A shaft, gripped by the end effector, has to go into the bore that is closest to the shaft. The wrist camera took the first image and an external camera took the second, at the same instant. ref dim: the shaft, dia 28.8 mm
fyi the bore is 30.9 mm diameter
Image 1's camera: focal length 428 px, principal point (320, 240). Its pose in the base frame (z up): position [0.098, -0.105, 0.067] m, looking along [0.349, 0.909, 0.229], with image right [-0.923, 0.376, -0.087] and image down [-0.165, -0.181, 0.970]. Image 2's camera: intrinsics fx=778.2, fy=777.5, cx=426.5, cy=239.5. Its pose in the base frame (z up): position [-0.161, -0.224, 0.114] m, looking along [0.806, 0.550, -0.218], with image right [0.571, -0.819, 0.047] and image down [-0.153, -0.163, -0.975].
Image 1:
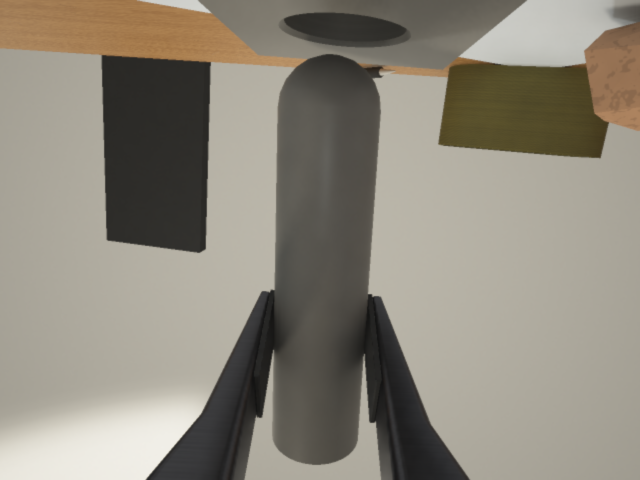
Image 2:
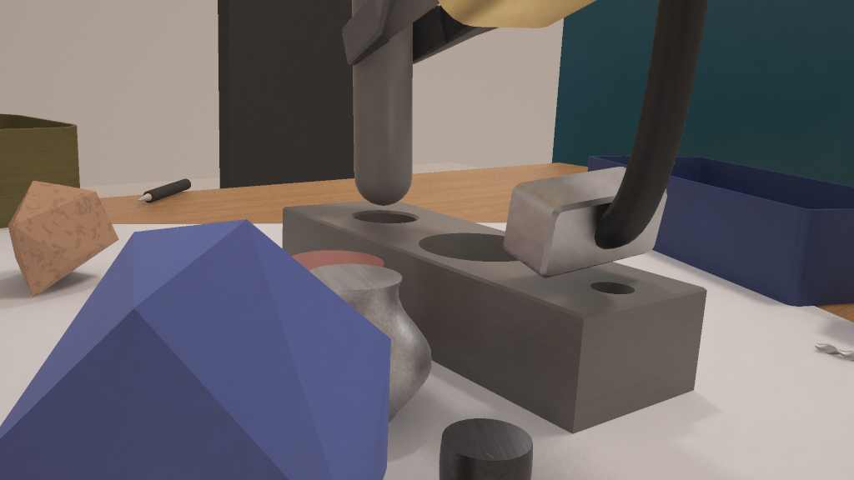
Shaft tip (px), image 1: (331, 56)
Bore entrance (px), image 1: (344, 32)
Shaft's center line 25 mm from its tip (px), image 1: (327, 149)
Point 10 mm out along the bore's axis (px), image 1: (340, 74)
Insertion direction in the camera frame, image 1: [0.09, -0.97, -0.23]
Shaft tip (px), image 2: (383, 204)
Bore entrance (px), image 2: (385, 216)
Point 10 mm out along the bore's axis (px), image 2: (386, 196)
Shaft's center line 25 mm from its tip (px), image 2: (383, 154)
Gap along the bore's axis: 4.7 mm
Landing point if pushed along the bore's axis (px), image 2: (383, 213)
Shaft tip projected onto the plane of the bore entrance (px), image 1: (333, 37)

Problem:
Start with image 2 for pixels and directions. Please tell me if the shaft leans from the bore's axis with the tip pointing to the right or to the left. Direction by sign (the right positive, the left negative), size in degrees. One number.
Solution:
2

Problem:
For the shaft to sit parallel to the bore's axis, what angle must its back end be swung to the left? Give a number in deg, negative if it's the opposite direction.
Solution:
-2

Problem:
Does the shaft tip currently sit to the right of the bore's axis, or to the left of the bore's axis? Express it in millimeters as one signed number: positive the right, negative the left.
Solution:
-1.2

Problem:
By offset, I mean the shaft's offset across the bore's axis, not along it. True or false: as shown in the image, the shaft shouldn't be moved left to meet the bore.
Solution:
True

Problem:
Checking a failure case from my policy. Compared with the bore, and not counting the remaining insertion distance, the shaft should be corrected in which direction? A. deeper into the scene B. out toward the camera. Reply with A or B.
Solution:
B

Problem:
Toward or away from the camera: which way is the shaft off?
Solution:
Away from the camera

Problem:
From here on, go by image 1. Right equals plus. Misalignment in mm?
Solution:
-2.8 mm

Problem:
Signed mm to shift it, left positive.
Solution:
-2.8 mm
